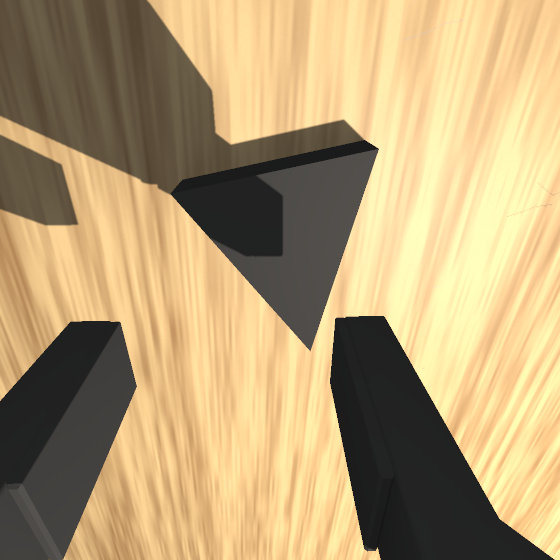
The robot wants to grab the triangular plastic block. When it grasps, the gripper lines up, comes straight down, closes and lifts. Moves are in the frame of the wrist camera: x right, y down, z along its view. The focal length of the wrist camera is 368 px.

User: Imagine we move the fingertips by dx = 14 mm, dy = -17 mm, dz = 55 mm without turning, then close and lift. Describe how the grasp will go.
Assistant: It's held firmly, and lifts cleanly.
